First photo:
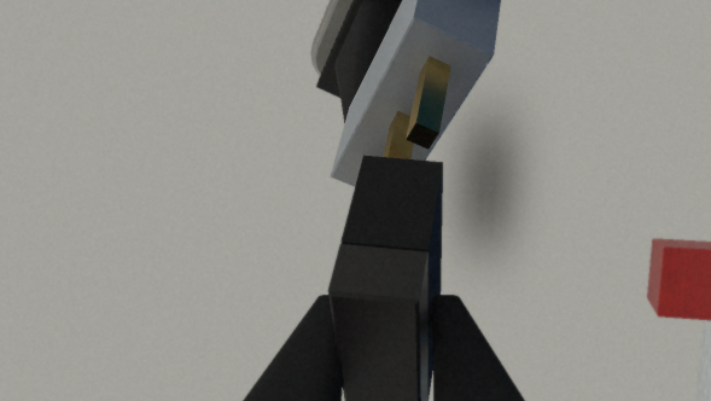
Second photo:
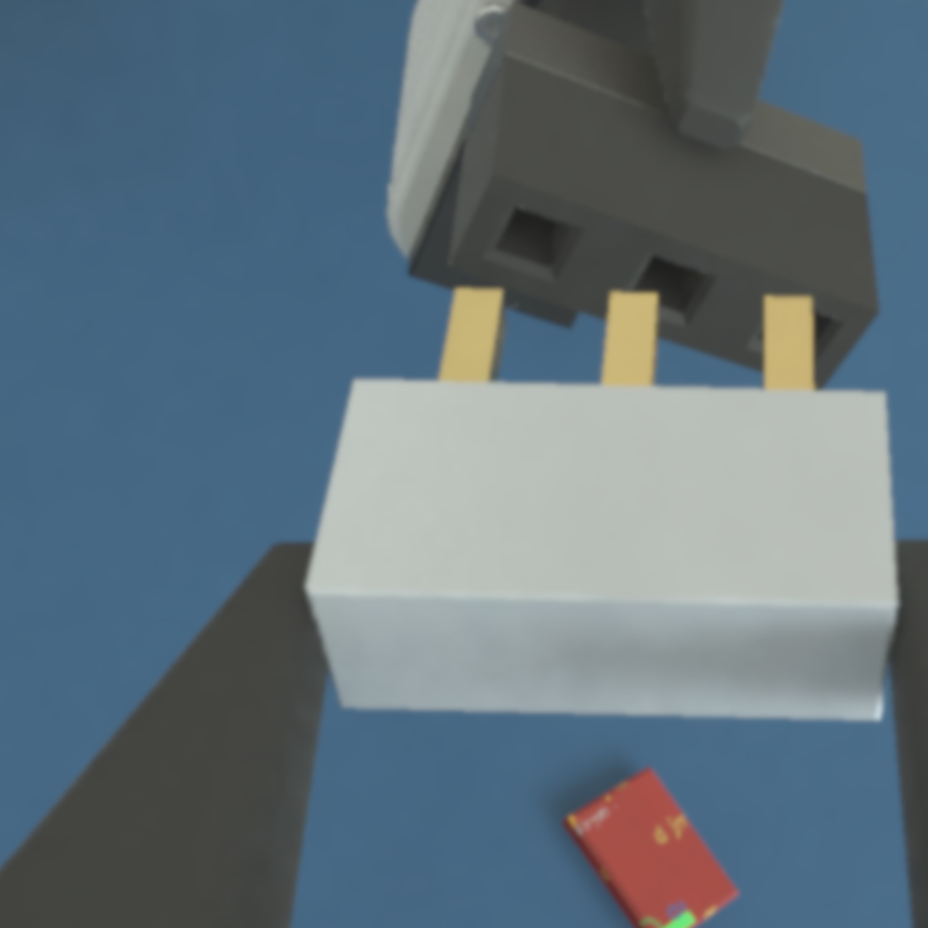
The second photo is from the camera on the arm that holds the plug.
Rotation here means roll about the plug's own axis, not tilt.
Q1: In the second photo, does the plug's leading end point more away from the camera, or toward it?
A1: away
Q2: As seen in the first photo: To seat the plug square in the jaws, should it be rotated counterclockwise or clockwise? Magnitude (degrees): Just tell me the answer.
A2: 0.0°
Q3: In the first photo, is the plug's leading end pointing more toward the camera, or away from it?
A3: toward
